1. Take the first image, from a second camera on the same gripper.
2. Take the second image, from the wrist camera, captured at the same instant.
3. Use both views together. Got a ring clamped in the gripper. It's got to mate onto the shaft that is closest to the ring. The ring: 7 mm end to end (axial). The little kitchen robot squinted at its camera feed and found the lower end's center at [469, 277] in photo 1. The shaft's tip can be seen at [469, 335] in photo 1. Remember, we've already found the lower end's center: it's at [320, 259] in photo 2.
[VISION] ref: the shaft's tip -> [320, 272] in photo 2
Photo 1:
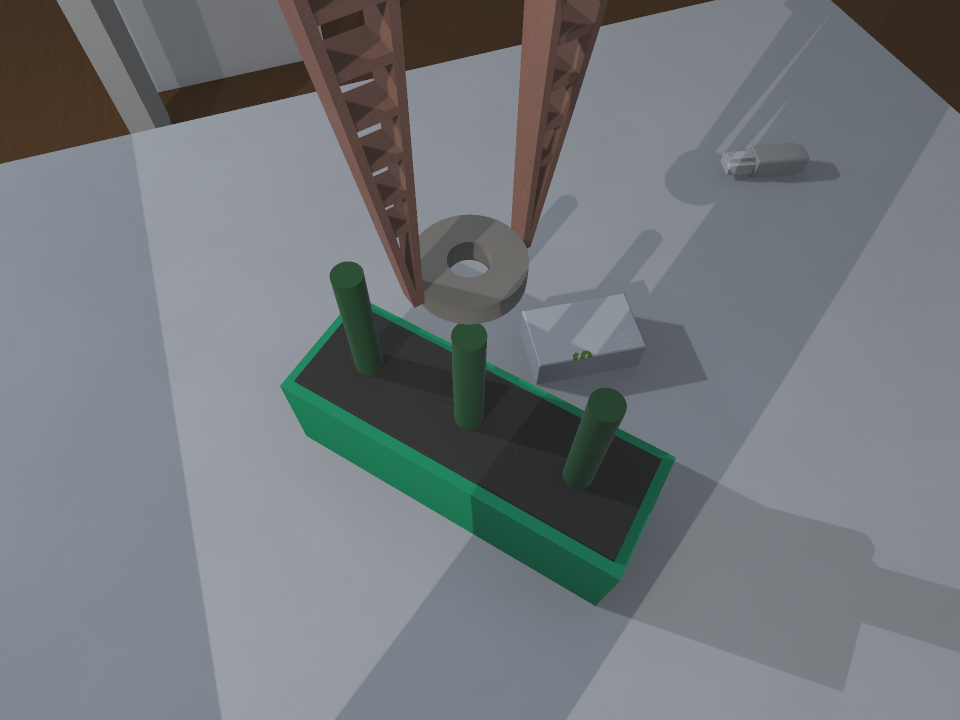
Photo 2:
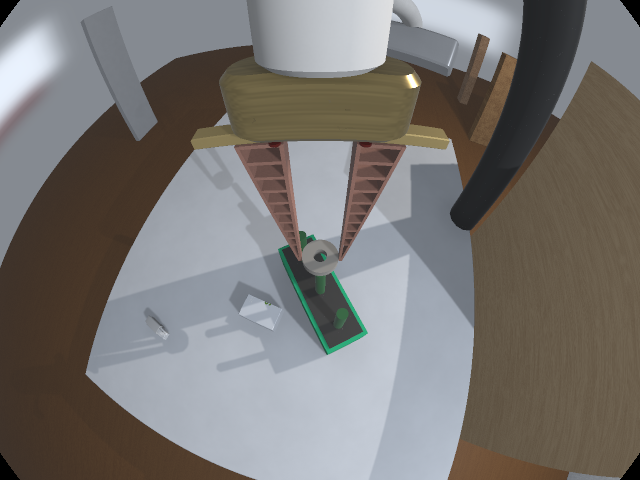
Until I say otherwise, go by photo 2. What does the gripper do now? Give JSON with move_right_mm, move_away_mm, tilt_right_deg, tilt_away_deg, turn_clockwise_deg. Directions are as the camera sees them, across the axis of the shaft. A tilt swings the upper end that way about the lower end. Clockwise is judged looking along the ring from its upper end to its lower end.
{"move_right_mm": -0.1, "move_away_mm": 0.0, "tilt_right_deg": 0, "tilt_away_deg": 0, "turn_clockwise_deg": 0}
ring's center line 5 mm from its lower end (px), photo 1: [469, 264]
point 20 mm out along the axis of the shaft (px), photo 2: [320, 263]
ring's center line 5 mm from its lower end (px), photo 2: [320, 256]
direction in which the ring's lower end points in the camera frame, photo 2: [0.00, 0.49, 0.87]
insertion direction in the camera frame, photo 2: [0.00, 0.49, 0.87]
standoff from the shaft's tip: 28.4 mm
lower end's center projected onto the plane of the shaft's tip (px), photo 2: [320, 272]
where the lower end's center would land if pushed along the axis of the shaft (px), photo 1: [468, 335]
